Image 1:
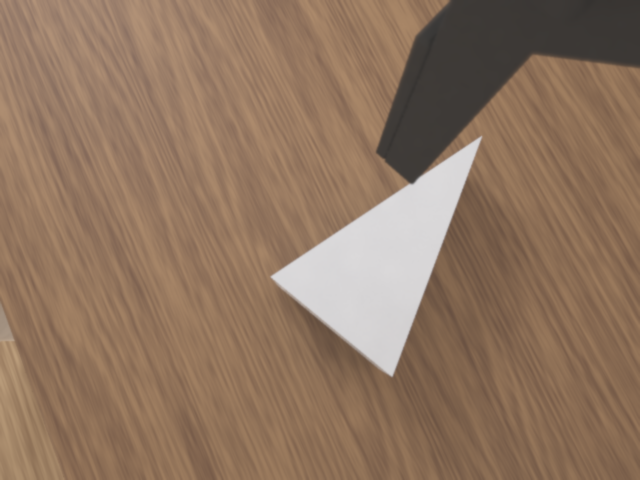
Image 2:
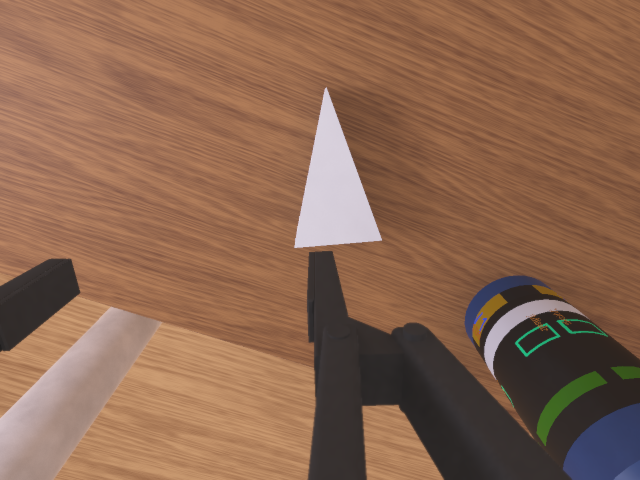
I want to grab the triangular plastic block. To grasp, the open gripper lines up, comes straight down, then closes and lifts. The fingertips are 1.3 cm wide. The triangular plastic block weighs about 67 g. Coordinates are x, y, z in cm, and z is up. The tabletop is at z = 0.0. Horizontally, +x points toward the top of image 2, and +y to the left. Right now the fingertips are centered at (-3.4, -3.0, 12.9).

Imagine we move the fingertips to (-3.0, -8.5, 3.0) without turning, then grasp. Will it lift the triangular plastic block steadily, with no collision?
Yes

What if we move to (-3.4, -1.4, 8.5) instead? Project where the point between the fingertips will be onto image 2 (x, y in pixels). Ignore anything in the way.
(186, 230)

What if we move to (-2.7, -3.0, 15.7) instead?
(155, 291)

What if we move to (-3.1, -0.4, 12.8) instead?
(113, 261)

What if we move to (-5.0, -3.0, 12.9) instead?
(198, 314)

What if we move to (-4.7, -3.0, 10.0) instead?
(217, 270)

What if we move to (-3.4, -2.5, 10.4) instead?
(197, 246)

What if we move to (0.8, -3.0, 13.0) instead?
(174, 141)

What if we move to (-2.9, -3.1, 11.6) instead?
(204, 242)
